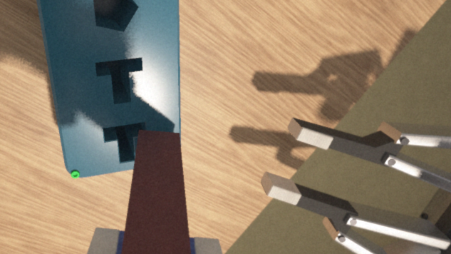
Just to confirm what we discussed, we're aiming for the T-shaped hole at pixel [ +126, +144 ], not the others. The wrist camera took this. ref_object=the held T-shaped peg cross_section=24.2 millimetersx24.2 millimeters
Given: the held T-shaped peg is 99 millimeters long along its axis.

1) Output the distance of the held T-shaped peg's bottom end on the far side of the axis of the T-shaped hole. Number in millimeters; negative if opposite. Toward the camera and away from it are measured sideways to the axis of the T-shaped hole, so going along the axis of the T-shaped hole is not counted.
9.7
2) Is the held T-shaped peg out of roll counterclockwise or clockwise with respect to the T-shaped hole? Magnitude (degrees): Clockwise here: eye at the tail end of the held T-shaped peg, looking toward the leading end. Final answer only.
Clockwise, 6°
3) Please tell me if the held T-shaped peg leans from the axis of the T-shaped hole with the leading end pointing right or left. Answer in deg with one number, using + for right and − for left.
15
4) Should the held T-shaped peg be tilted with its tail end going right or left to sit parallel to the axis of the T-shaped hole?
Right
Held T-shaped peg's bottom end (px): (157, 148)
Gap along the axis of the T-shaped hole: 3.3 mm
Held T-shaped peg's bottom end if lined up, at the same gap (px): (127, 146)
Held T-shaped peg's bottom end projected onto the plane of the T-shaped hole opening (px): (156, 146)
